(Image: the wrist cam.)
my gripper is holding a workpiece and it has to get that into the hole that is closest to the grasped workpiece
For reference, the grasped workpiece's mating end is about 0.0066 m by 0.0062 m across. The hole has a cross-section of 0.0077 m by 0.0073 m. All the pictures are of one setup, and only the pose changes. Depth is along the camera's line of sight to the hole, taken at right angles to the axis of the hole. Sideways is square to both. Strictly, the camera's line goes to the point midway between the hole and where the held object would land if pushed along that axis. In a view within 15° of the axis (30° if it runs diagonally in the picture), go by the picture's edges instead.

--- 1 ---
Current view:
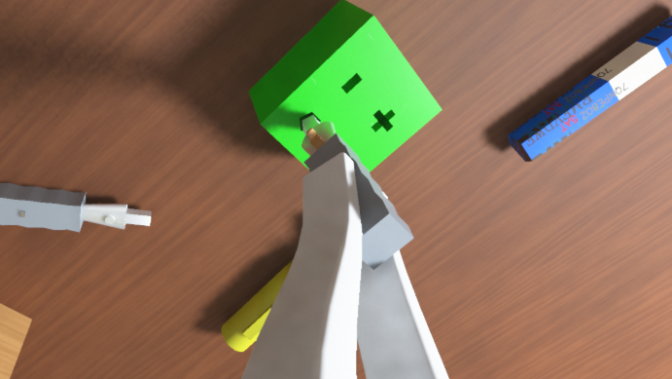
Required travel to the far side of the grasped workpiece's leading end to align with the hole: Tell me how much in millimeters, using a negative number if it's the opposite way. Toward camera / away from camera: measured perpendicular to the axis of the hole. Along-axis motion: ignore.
0.0
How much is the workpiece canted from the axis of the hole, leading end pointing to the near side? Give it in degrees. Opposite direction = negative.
0.0
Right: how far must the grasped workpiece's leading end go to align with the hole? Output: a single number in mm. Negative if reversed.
0.0
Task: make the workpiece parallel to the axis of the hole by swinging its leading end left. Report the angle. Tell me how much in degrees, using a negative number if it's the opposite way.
0.0
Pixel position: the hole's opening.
x=309, y=122

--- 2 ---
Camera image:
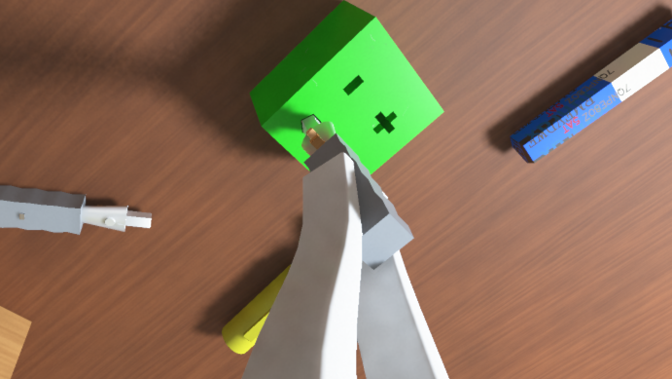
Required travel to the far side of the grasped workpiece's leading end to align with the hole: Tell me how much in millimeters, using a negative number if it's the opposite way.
0.3
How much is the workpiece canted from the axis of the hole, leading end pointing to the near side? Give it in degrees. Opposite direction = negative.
0.0
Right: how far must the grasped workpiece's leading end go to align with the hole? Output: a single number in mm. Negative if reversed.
0.0
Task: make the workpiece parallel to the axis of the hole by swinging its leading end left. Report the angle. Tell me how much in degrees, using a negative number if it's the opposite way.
0.0
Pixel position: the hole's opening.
x=310, y=124
